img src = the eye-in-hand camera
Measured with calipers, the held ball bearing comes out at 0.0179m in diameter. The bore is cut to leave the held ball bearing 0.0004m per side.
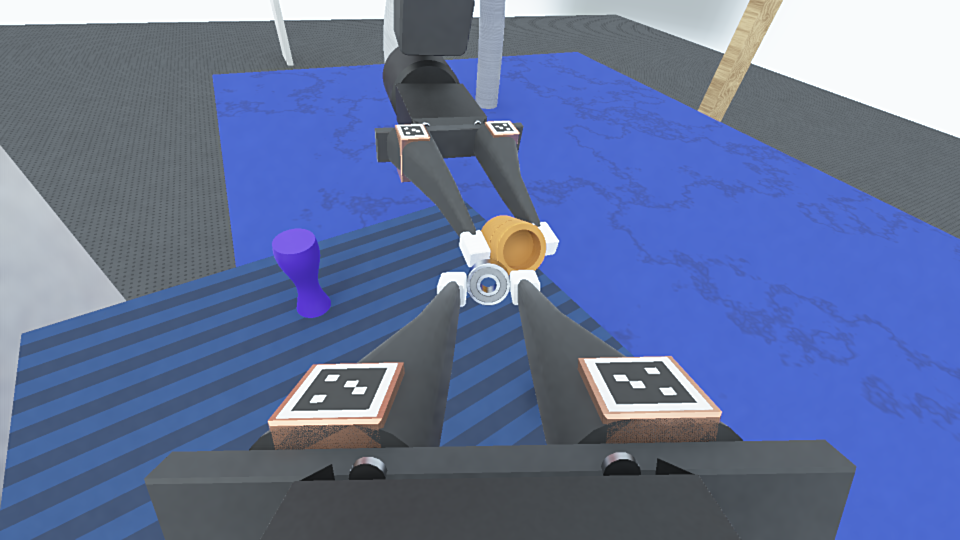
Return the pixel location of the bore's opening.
(522, 250)
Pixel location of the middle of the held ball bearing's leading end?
(488, 279)
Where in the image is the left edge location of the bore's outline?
(503, 251)
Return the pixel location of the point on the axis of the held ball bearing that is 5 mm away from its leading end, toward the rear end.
(488, 283)
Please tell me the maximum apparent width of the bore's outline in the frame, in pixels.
42
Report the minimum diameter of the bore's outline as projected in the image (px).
36
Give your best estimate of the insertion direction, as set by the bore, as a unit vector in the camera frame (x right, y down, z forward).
[-0.34, -0.26, 0.90]
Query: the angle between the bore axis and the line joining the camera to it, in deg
29
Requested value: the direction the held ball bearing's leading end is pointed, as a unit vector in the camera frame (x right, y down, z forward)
[0.01, -0.29, 0.96]
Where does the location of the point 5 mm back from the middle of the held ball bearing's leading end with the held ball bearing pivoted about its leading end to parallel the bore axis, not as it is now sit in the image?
(492, 282)
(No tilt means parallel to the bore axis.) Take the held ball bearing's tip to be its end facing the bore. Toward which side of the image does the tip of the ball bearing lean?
Right
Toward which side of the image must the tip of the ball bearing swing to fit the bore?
Left
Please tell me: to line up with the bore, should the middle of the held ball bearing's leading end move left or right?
Right
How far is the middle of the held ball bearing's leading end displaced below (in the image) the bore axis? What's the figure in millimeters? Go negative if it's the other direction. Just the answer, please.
+9.4
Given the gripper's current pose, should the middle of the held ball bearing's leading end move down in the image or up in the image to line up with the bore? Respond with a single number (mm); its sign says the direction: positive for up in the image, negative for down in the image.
+9.4
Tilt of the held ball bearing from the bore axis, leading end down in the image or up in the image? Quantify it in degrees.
1° up
